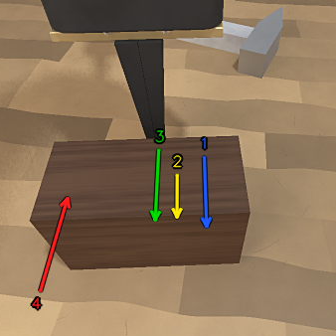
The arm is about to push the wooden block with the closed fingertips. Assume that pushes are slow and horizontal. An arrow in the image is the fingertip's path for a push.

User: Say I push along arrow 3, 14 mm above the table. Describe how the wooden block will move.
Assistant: It slides along with almost no turn.
